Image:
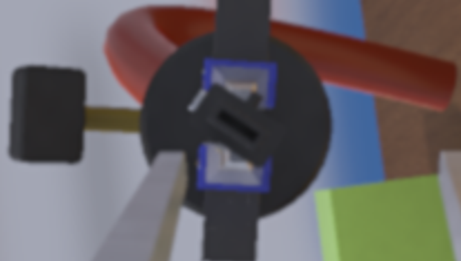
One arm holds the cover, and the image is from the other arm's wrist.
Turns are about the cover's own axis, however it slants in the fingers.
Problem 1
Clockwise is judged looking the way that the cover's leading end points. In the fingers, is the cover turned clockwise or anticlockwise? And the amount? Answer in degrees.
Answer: anticlockwise, 30 deg
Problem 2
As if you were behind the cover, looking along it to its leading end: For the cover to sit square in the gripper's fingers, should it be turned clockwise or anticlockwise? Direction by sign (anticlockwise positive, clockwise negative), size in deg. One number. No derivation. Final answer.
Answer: -30
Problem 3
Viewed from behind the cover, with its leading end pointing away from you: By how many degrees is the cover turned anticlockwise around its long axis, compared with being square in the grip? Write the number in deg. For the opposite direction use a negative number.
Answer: +30
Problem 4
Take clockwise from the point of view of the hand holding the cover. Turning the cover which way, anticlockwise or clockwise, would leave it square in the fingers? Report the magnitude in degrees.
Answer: clockwise, 30 deg
